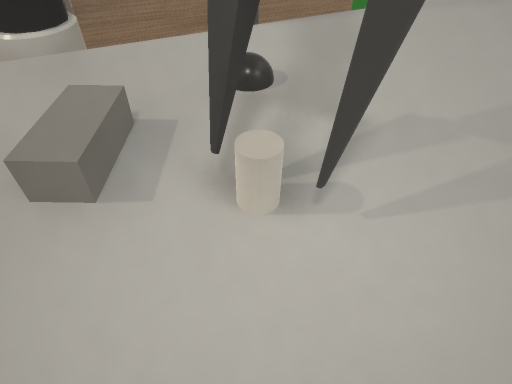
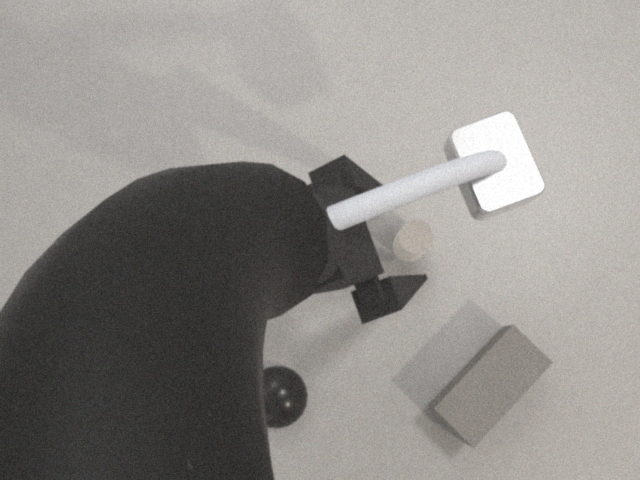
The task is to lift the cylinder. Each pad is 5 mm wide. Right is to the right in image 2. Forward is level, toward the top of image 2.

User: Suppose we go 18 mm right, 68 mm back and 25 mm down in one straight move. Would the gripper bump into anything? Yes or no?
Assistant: Yes
